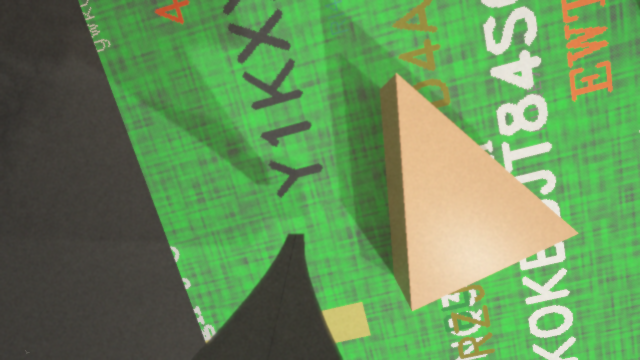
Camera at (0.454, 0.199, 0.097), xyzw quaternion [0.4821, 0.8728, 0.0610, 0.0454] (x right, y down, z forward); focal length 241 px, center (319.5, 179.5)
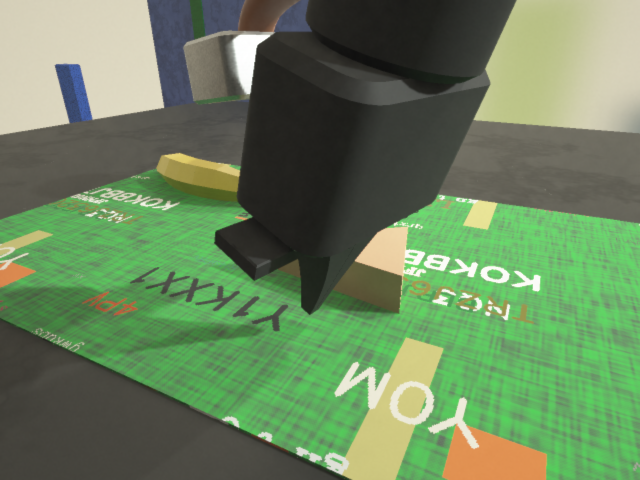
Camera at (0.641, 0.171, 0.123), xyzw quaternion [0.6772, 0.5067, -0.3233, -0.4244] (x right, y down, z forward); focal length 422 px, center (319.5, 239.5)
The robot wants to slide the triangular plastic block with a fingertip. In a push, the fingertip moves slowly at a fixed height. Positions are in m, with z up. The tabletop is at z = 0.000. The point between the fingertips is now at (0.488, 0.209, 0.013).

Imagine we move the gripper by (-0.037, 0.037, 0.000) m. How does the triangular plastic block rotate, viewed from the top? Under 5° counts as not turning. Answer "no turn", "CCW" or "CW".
no turn
